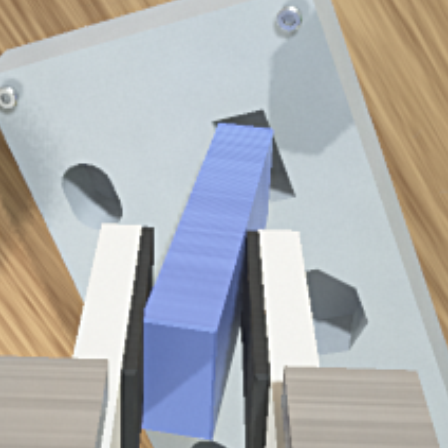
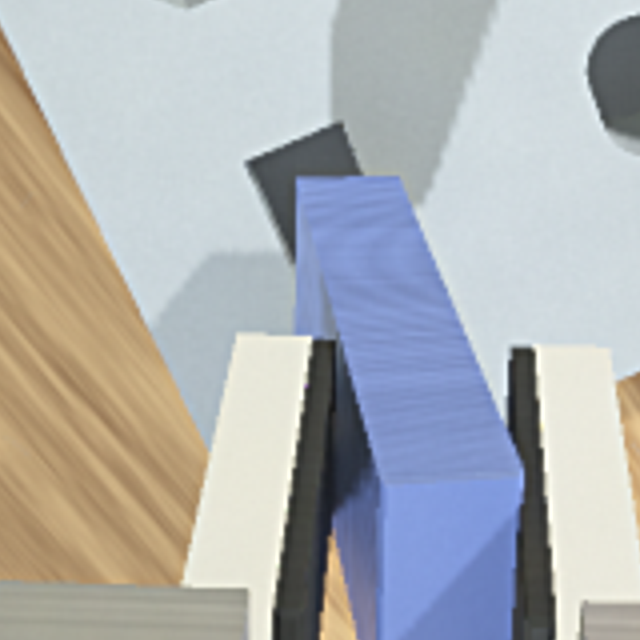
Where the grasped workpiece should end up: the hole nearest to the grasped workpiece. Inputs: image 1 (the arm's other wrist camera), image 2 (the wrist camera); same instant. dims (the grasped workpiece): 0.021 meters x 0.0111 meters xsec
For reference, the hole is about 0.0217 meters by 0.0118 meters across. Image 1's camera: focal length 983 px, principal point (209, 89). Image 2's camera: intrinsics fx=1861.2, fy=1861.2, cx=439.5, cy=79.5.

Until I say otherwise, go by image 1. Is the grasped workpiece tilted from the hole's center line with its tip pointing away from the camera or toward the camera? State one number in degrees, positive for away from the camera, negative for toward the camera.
+1

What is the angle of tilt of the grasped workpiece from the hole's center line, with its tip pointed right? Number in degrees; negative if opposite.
-1

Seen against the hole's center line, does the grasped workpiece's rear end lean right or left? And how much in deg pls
1 degree right

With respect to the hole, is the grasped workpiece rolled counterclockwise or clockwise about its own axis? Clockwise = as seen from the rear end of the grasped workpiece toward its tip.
clockwise

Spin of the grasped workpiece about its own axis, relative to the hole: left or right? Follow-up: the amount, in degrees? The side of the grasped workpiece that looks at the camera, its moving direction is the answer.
22 degrees right

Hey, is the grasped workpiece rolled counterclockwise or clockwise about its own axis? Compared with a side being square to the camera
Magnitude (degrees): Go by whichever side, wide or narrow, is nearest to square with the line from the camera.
13 degrees counterclockwise

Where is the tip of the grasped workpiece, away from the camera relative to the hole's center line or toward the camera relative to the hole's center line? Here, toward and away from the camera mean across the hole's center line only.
toward

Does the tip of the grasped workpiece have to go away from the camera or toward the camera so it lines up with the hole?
away
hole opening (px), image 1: (254, 159)
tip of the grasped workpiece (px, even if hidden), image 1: (243, 170)
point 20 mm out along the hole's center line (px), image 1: (236, 208)
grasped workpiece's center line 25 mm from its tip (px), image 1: (223, 237)
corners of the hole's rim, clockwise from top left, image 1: (211, 121), (263, 108), (296, 197), (245, 207)
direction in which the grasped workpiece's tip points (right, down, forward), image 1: [0.19, -0.41, 0.89]
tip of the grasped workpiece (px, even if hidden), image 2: (345, 265)
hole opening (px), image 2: (328, 223)
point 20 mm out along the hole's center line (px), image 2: (354, 295)
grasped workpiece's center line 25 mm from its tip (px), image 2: (377, 368)
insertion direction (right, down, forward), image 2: [-0.19, -0.30, 0.93]
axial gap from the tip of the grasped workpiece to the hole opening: 8.1 mm
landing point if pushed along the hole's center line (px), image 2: (335, 237)
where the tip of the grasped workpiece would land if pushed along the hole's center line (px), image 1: (250, 152)

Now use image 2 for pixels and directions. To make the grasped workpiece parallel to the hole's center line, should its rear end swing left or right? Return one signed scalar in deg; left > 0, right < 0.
-1

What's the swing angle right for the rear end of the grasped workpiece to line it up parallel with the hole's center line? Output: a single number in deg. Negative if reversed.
+1
